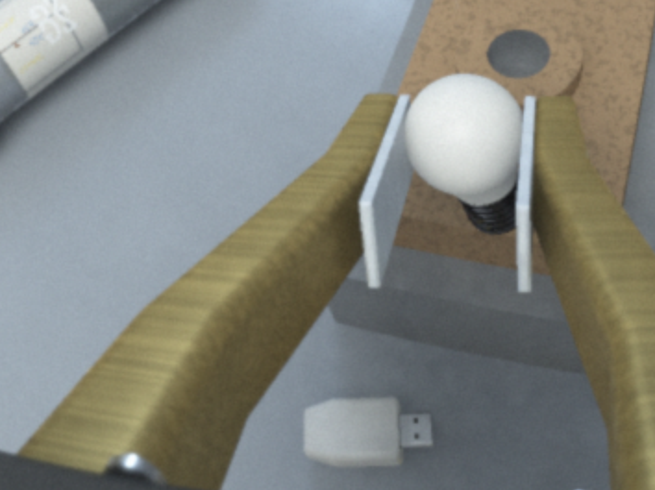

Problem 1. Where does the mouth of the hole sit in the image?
[518, 53]
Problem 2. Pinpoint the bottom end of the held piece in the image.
[499, 208]
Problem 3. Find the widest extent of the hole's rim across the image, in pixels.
63 px
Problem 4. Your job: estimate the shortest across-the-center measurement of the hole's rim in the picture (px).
49 px
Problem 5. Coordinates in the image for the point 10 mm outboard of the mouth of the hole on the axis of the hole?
[517, 22]
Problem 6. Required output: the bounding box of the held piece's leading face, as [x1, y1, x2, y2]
[468, 181, 529, 235]
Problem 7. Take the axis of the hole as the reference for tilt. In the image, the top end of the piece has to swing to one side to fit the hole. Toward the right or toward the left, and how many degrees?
Toward the right, 10°
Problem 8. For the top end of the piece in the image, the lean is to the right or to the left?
left
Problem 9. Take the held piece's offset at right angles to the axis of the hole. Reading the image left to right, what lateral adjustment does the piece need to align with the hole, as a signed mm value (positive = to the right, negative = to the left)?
+6 mm
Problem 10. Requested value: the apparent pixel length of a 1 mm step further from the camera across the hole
3.6
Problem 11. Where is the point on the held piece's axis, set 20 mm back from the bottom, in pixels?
[472, 150]
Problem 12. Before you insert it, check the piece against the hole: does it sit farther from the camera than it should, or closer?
Closer
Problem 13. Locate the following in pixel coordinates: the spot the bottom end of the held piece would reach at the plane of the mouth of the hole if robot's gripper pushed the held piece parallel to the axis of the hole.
[500, 217]
